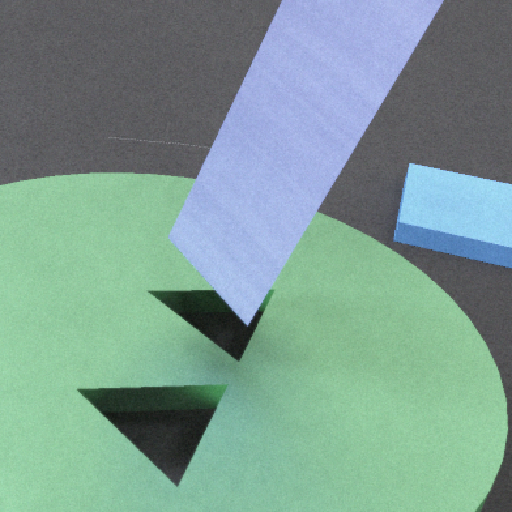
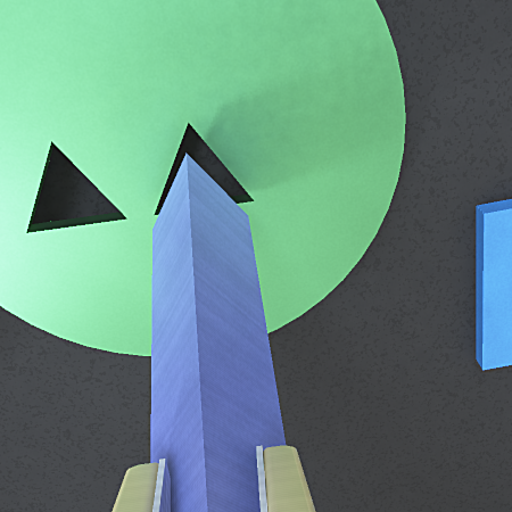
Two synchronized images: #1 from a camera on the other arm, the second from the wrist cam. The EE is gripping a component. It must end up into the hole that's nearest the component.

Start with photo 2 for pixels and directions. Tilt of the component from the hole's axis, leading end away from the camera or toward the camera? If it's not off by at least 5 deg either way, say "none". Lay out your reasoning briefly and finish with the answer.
Leading end at (196, 198)
50 mm back along its center line: (206, 349)
If it were straight, that would be at (189, 298)
The difference has a component of 55.2 px away from the camera
At about 4.14 px/mm, that's 55.2 / 4.14 = 13.3 mm
Its rear end leans asin(13.3 / 50) = 15° that way, so its leading end points toward the camera
So: toward
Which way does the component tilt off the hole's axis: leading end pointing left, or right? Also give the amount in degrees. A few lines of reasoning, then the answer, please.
Leading end at (196, 198)
50 mm back along its center line: (206, 349)
If it were straight, that would be at (189, 298)
The difference has a component of 20.4 px right
At about 5.01 px/mm, that's 20.4 / 5.01 = 4.1 mm
Its rear end leans asin(4.1 / 50) = 5° that way, so its leading end points left
So: left, 5 deg
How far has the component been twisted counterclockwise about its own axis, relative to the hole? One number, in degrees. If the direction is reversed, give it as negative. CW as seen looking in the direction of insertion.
-1
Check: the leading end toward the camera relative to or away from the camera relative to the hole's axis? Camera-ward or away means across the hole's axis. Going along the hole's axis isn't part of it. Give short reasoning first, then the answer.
Photo 2: leading end at (196, 198), hole at (199, 180)
Photo 1: leading end at (231, 276), hole at (220, 312)
Let g be the gap along the axis, d the offset away from photo 2's camera, and s the offset to the right in photo 2
s ≈ -0.6 mm
In photo 2 it looks 4.8 mm out along the axis: 0.36 g + 0.93 d = 4.8
In photo 1 it looks 7.5 mm out along the axis: 0.82 g - 0.24 d + 0.52 s = 7.5
Solving: g = 9.9 mm, d = 1.3 mm
So: away
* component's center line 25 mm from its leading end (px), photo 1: (286, 178)
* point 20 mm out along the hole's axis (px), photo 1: (234, 230)
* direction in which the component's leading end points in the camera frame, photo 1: [-0.34, 0.72, 0.60]
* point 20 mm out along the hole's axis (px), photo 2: (197, 209)
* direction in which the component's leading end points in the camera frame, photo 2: [-0.13, -0.70, 0.70]
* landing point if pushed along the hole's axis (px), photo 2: (196, 185)
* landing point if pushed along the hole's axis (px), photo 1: (224, 316)
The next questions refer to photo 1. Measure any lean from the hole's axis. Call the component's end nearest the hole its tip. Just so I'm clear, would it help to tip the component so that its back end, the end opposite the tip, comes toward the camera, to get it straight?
No
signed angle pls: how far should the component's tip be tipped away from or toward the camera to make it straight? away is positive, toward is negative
-2°
